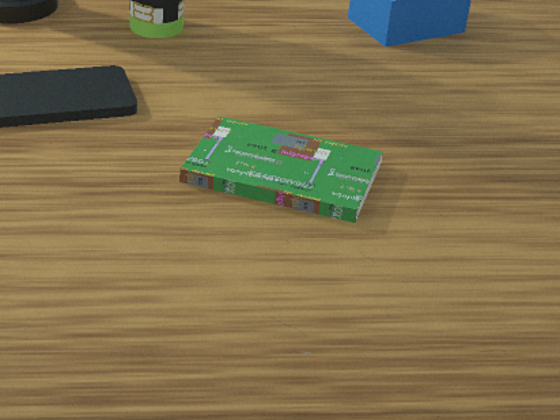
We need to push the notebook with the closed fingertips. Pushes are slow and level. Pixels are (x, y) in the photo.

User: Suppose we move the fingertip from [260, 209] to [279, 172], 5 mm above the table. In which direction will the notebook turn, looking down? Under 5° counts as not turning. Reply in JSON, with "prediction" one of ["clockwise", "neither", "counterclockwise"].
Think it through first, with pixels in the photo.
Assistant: In the photo, it goes mostly up.
The center of mass is at [282, 166].
The push's line passes through the center of mass.
Pushing up, through the center of mass, slides it with almost no turn.
Answer: {"prediction": "neither"}
